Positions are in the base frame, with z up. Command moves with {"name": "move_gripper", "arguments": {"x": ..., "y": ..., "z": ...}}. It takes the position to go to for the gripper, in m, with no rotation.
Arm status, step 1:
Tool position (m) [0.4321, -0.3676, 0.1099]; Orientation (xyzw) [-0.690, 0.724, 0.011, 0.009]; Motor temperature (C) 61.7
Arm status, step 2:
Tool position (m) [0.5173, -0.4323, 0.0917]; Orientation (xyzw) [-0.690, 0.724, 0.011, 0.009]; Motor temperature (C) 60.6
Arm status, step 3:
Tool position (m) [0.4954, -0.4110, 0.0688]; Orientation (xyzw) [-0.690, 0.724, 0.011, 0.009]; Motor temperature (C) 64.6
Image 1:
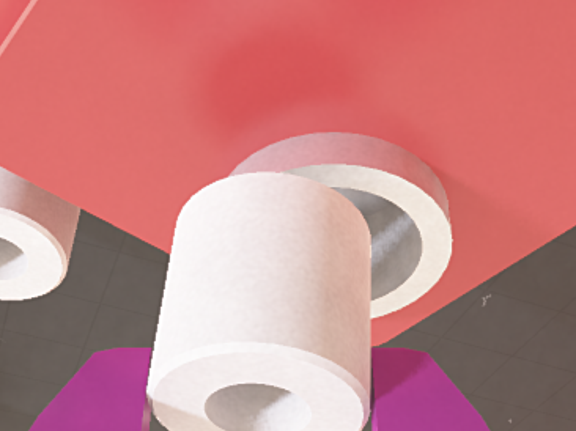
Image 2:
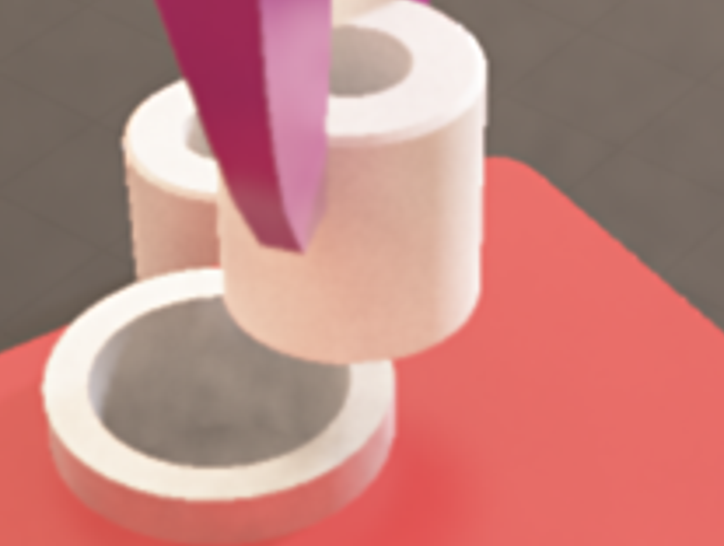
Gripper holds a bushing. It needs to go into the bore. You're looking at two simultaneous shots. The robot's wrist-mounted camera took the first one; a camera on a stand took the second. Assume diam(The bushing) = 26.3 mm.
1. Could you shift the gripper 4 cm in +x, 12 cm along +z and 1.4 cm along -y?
{"name": "move_gripper", "arguments": {"x": 0.5354, "y": -0.4250, "z": 0.1888}}
